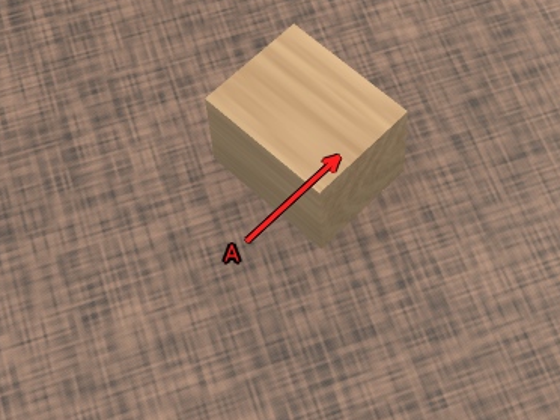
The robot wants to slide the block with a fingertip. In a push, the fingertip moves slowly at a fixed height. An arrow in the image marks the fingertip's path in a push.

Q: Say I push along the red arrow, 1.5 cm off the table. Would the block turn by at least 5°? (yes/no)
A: yes
